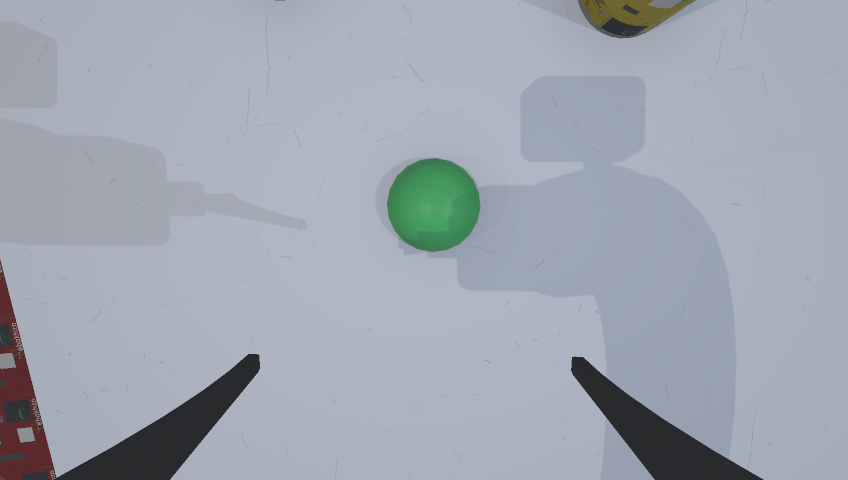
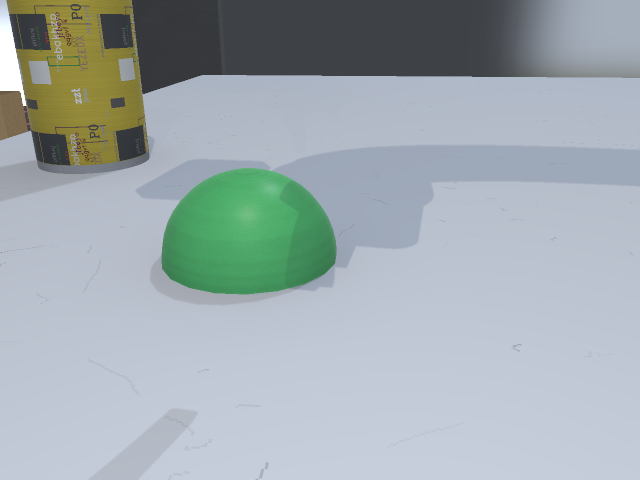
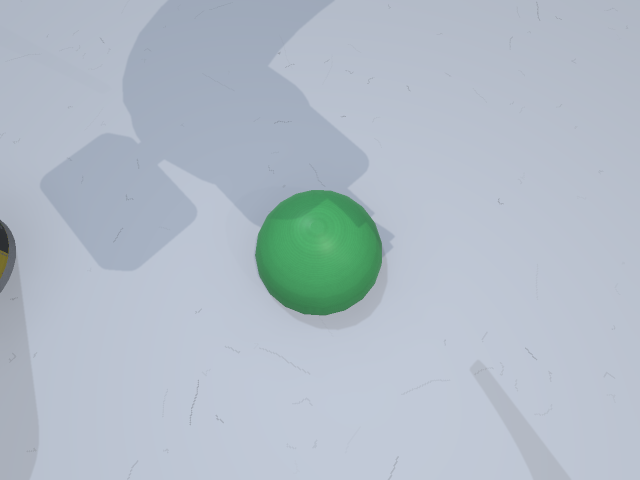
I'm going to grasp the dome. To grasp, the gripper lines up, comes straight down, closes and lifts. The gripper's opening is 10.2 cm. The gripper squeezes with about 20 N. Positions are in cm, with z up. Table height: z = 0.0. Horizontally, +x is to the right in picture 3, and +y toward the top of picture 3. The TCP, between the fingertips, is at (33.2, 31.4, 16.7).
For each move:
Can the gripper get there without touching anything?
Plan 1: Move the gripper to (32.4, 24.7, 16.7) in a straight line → Yes
